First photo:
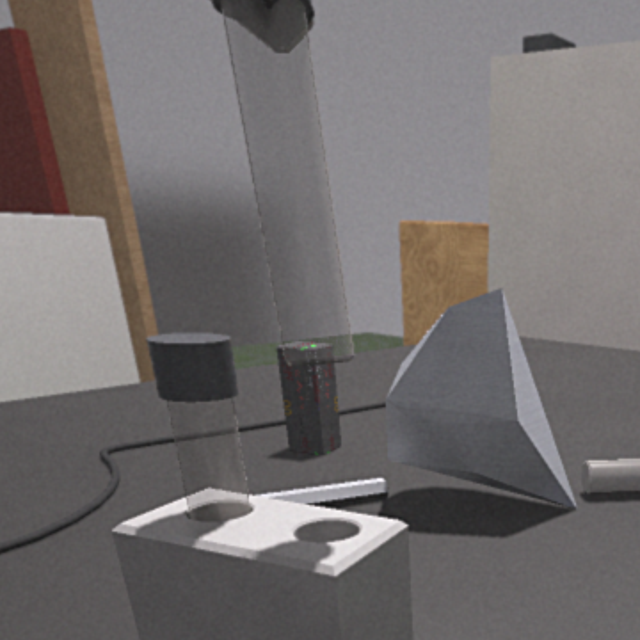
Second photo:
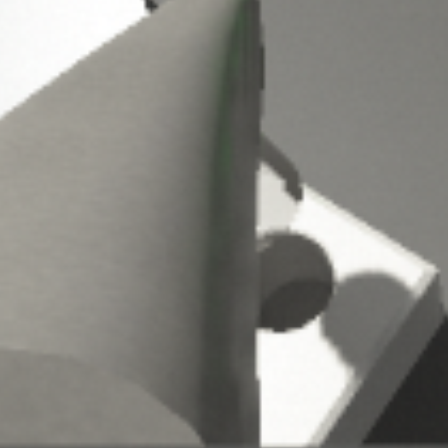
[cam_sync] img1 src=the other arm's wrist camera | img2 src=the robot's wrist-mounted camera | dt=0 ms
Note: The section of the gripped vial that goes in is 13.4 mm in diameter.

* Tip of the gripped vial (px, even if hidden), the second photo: (249, 198)

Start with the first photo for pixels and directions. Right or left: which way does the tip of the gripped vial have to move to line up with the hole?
Left

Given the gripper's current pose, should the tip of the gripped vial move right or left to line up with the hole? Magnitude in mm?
Left, 2.1 mm
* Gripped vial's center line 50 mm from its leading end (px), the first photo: (270, 51)
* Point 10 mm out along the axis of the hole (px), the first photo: (322, 485)
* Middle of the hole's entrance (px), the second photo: (282, 280)

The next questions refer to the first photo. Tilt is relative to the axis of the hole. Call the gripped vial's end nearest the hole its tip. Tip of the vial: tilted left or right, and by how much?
Right by 4°

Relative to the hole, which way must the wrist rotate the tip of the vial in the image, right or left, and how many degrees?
Left, 4 degrees
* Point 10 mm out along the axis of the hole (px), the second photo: (274, 264)
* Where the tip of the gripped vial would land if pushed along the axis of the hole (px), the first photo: (336, 528)
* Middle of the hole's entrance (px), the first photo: (326, 529)
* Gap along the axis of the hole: 35.2 mm
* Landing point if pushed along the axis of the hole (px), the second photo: (282, 265)

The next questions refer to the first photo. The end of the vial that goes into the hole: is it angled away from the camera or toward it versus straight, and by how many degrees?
Toward the camera, 6°

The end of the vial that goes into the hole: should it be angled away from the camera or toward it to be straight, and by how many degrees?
Away from the camera, 6°
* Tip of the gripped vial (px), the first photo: (320, 362)
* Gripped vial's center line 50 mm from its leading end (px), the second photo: (118, 91)

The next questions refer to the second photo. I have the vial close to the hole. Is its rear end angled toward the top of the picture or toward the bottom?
Bottom

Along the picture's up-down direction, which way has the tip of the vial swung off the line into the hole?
Upward
